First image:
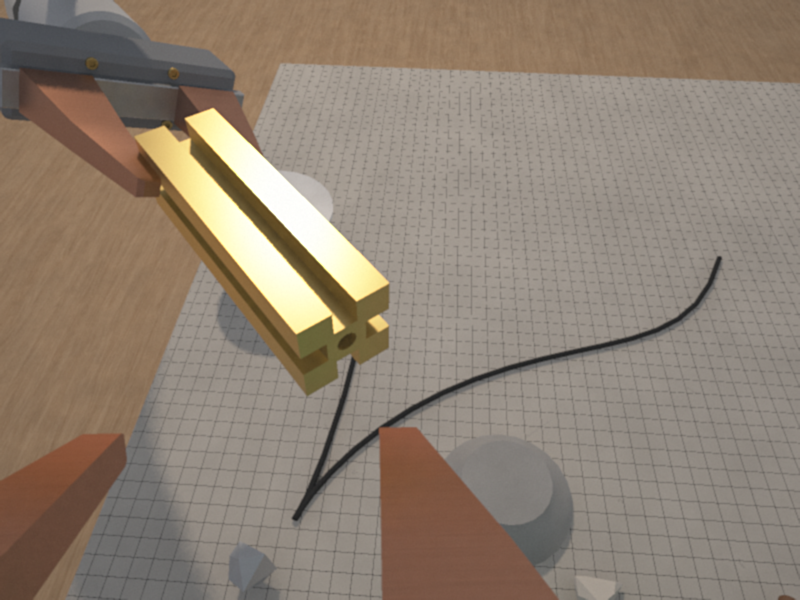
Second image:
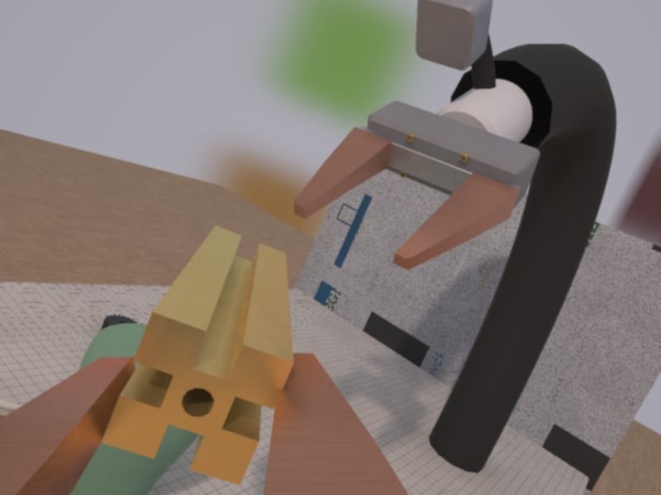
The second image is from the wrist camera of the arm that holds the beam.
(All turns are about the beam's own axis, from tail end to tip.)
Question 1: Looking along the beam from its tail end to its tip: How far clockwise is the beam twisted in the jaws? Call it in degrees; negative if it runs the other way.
24
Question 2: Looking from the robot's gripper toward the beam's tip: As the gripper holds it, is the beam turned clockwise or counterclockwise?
Clockwise
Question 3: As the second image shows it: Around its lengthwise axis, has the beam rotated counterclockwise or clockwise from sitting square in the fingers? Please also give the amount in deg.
Clockwise, 24°
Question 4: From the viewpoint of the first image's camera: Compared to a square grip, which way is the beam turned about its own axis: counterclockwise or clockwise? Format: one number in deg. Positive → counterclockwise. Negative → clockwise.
24
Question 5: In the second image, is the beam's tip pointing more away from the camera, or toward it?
Away
